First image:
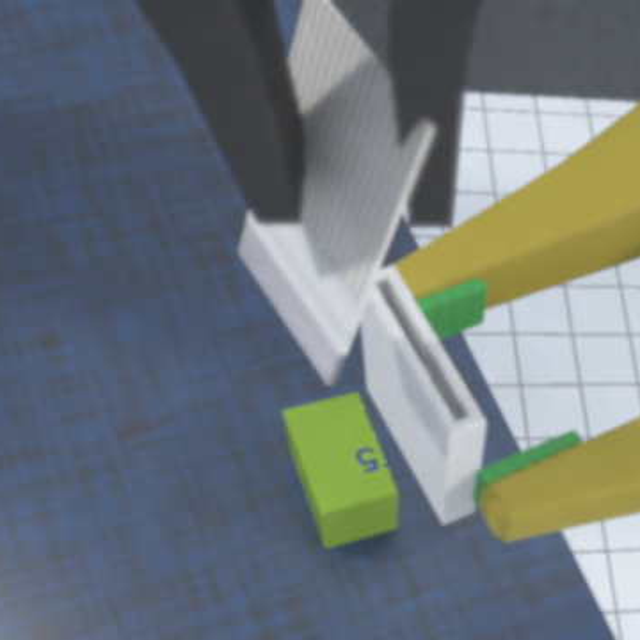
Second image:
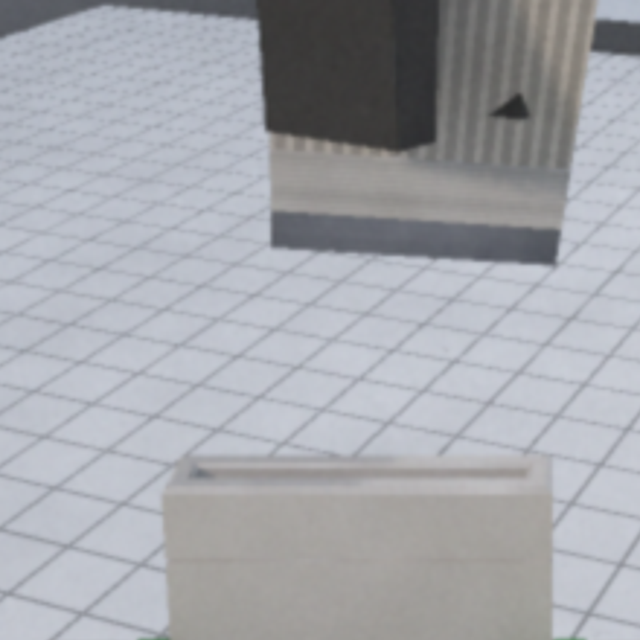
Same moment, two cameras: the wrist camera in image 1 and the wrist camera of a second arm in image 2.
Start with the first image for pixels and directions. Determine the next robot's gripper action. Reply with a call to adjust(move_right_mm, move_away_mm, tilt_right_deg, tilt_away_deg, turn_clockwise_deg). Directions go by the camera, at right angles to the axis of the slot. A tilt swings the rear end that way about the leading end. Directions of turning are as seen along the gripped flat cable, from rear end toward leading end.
adjust(14.8, 2.9, -24, -17, 2)
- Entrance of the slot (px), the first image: (420, 346)
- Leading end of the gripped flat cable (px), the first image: (284, 316)
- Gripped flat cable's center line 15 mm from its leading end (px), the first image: (326, 184)
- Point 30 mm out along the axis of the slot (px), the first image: (420, 125)
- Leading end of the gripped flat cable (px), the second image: (414, 253)
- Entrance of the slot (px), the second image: (361, 470)
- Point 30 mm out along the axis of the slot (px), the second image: (348, 25)
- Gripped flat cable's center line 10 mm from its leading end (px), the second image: (421, 156)
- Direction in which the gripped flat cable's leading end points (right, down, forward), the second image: [-0.11, 0.75, 0.65]
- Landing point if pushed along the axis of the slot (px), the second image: (417, 377)
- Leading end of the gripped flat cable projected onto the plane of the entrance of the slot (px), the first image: (297, 373)
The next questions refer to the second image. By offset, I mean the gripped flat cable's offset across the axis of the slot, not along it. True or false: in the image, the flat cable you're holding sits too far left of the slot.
False
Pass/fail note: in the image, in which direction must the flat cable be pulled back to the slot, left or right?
Left
